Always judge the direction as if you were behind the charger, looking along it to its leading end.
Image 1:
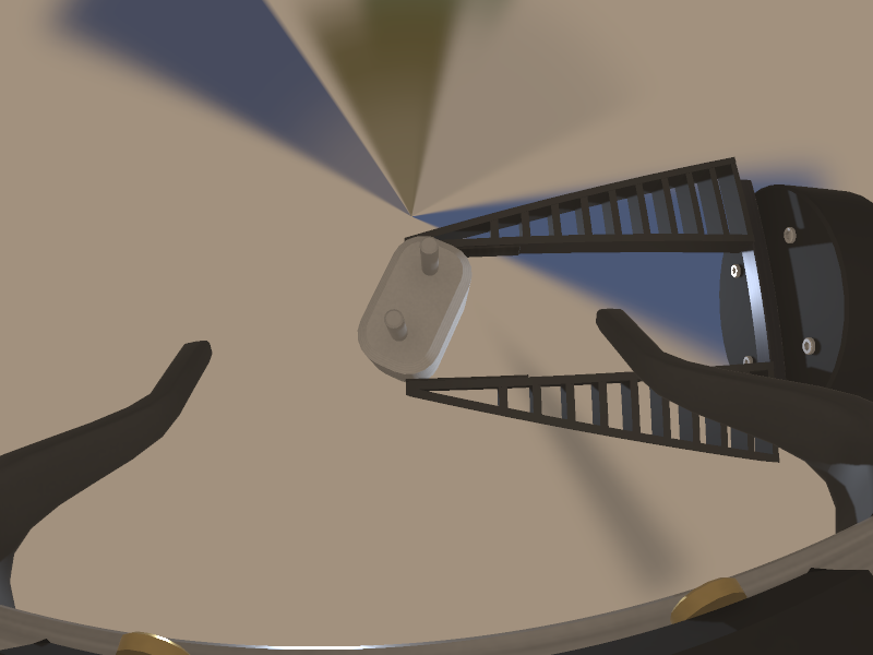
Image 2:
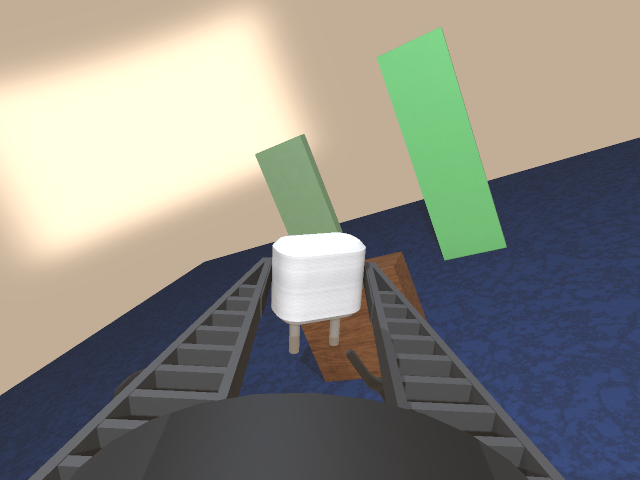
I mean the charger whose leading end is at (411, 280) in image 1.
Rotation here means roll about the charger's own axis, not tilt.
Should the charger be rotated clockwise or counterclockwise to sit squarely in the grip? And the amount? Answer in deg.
Clockwise, 25 degrees
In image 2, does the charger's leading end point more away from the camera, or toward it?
Away
